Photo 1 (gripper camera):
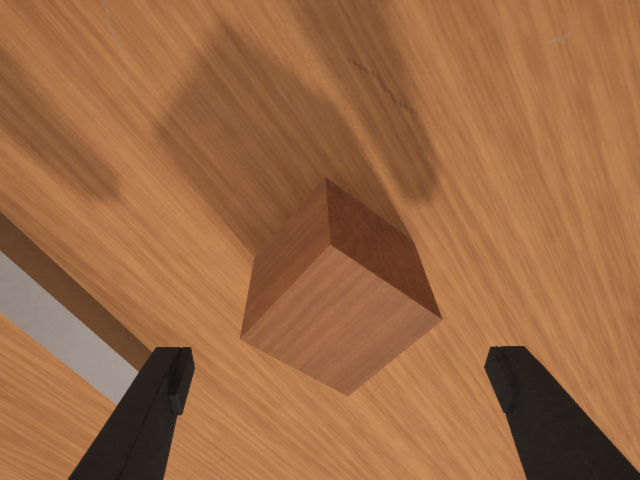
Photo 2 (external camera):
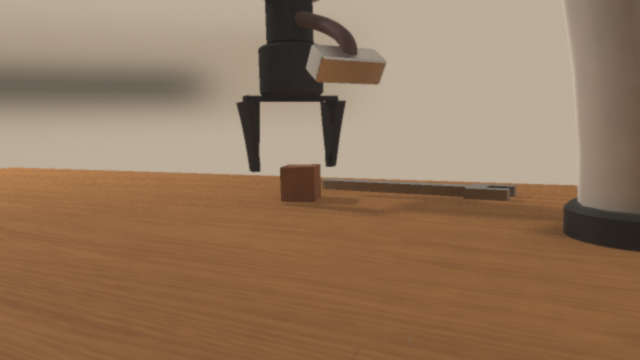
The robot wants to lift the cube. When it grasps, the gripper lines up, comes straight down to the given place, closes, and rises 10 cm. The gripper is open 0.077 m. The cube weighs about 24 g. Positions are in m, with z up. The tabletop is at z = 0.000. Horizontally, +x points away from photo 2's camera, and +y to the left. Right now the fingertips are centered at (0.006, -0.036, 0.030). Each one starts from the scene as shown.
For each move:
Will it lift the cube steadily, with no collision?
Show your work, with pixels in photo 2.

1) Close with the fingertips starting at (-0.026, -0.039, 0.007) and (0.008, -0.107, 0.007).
Open fingertips: (296, 195) and (362, 189)
Their height above the table: 0.007 m
Way in: a finger hits the cube at (291, 167).
Answer: No

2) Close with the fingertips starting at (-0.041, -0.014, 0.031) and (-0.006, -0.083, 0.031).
Open fingertips: (268, 173) and (339, 168)
Their height above the table: 0.031 m
Way in: clear.
The fingers overlap it by 0.004 m from their tips.
They meet a corner or a slope.
That's too steep for friction to hold.
Answer: No

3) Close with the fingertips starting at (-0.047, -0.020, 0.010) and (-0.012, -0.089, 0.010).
Open fingertips: (275, 196) and (346, 189)
Their height above the table: 0.010 m
Way in: clear.
The fingers overlap it by 0.025 m from their tips.
They only catch its edge, so the first finger pushes it aside.
Answer: No

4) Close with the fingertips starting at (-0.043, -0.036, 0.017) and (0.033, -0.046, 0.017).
Open fingertips: (292, 187) and (305, 178)
Their height above the table: 0.017 m
Way in: clear.
The fingers overlap it by 0.018 m from their tips.
Width at the pads: 0.034 m
Once gripped, the pads press on it head-on.
Weight: about 24 g
Center of mass: (301, 182), 0.002 m horizontally from the middle of where it's gripped
The pads can hold that.
Answer: Yes

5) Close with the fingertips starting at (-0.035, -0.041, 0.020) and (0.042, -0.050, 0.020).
Open fingertips: (297, 183) and (308, 175)
Their height above the table: 0.020 m
Way in: clear.
The fingers overlap it by 0.015 m from their tips.
Width at the pads: 0.034 m
Once gripped, the pads press on it head-on.
Weight: about 24 g
Center of mass: (301, 182), 0.001 m horizontally from the middle of where it's gripped
The pads can hold that.
Answer: Yes

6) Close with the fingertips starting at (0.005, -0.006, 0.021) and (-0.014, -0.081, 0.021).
Open fingertips: (266, 178) and (338, 178)
Their height above the table: 0.021 m
Way in: clear.
The fingers overlap it by 0.013 m from their tips.
Width at the pads: 0.034 m
Once gripped, the pads press on it head-on.
Weight: about 24 g
Center of mass: (301, 182), 0.001 m horizontally from the middle of where it's gripped
The pads can hold that.
Answer: Yes

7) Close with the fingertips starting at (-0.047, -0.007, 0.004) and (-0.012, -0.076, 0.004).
Open fingertips: (262, 202) and (333, 195)
Their height above the table: 0.004 m
Way in: clear.
The fingers overlap it by 0.030 m from their tips.
They meet a corner or a slope.
That's too steep for friction to hold.
Answer: No

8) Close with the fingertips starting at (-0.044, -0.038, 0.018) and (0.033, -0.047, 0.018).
Open fingertips: (294, 186) and (305, 177)
Their height above the table: 0.018 m
Way in: clear.
The fingers overlap it by 0.016 m from their tips.
Width at the pads: 0.034 m
Once gripped, the pads press on it about 5° from head-on.
Weight: about 24 g
Center of mass: (301, 182), 0.001 m horizontally from the middle of where it's gripped
The pads can hold that.
Answer: Yes
